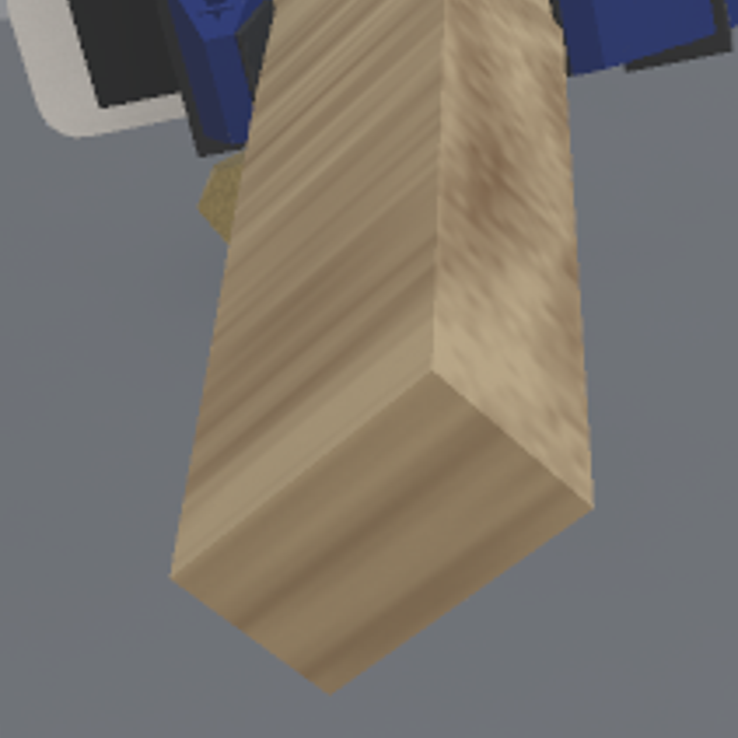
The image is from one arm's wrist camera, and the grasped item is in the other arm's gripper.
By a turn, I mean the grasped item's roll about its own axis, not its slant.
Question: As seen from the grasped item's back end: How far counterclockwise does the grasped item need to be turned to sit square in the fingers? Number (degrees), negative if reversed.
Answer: 30
